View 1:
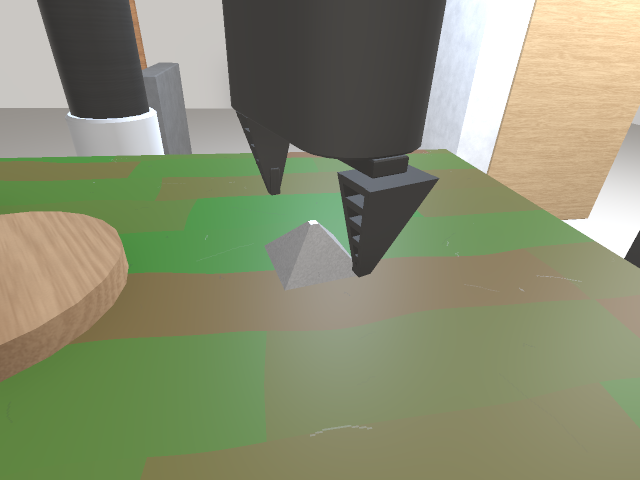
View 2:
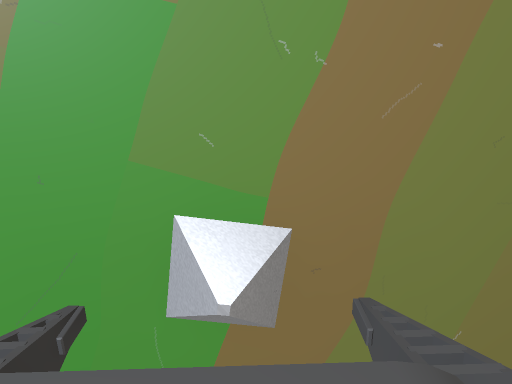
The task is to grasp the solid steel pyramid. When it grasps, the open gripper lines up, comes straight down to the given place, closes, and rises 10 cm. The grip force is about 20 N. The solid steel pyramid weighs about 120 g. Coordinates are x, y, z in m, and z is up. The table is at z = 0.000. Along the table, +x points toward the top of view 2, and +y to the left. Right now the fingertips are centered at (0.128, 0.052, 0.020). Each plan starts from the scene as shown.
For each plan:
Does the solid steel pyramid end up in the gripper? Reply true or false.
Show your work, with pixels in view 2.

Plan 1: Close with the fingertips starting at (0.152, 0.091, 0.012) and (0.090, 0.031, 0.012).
Open fingertips: (97, 233) and (279, 382)
Their height above the table: 0.012 m
Way in: clear.
The fingers overlap it by 0.004 m from their tips.
They meet a corner or a slope.
That's too steep for friction to hold.
Answer: false

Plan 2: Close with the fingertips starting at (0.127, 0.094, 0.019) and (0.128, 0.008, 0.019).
Open fingertips: (88, 313) and (351, 306)
Their height above the table: 0.019 m
Way in: clear.
The fingers overlap it by 0.003 m from their tips.
They meet a corner or a slope.
That's too steep for friction to hold.
Answer: false
